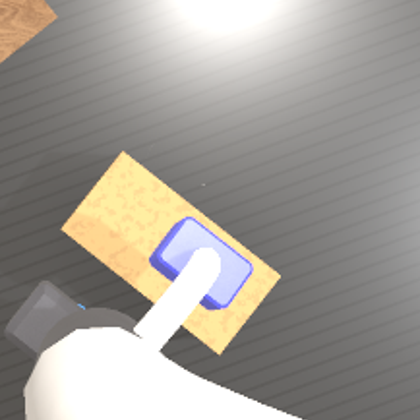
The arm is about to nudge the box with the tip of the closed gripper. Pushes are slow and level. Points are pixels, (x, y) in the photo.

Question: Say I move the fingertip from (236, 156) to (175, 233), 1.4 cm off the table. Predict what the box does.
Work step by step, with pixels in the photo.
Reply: In the photo, it goes mostly down.
The center of mass is at (165, 249).
The push's line passes through the center of mass.
Pushing down, through the center of mass, slides it with almost no turn.
Answer: It slides along with almost no turn.
